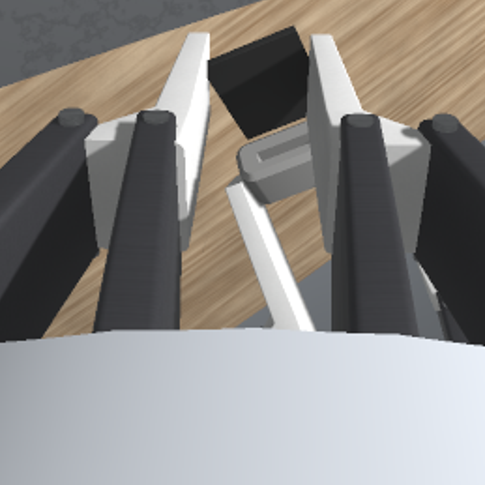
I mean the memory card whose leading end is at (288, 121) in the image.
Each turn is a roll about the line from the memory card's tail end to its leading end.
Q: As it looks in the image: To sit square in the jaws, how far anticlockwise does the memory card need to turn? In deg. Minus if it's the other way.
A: -13
